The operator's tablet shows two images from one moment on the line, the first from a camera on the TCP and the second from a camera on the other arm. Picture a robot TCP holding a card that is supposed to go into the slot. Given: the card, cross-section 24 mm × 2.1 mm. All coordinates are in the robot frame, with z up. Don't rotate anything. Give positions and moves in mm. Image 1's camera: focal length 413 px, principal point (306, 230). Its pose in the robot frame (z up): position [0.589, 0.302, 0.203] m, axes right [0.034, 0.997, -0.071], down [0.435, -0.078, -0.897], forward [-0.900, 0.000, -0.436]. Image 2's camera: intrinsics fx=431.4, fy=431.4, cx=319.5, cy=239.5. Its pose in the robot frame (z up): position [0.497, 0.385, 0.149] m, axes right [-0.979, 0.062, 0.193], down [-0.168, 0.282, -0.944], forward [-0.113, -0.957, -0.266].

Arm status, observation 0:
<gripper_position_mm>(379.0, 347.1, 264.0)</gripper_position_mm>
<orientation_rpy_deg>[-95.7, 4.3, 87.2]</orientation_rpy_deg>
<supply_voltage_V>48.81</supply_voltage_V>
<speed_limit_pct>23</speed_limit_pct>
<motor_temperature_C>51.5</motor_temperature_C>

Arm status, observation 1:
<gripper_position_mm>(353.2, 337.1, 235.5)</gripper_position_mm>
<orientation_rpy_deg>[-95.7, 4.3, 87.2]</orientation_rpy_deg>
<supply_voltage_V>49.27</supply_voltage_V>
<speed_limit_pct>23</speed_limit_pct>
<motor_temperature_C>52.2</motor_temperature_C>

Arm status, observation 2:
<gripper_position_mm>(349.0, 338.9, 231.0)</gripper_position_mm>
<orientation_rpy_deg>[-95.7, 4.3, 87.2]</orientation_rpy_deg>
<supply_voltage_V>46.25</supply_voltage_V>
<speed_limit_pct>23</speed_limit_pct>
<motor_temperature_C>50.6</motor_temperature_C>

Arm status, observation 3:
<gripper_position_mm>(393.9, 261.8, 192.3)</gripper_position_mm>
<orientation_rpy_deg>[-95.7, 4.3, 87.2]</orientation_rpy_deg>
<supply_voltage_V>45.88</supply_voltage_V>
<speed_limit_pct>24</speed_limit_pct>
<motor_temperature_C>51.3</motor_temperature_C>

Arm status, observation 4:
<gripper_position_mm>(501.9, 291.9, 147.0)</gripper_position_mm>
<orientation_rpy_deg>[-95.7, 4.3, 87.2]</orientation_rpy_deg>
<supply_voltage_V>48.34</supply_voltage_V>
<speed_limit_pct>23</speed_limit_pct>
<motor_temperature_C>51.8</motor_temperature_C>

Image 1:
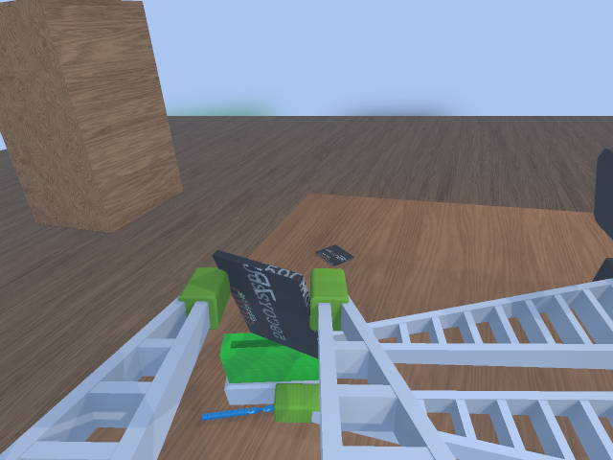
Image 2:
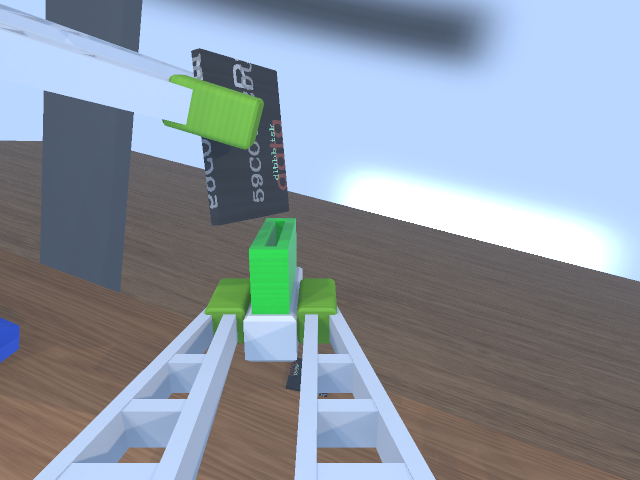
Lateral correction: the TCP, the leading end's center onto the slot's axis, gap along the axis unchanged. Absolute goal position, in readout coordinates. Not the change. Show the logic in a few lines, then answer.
Now at (501.9, 291.9, 147.0)
Move by (-4.2, -4.9, 0.7)
x: 501.9 - 4.2 = 497.7
y: 291.9 - 4.9 = 287.0
z: 147.0 + 0.7 = 147.7
Answer: (497.7, 287.0, 147.7)

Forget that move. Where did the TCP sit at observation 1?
(353.2, 337.1, 235.5)

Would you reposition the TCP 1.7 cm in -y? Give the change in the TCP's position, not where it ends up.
(0.0, -17.0, 0.0)
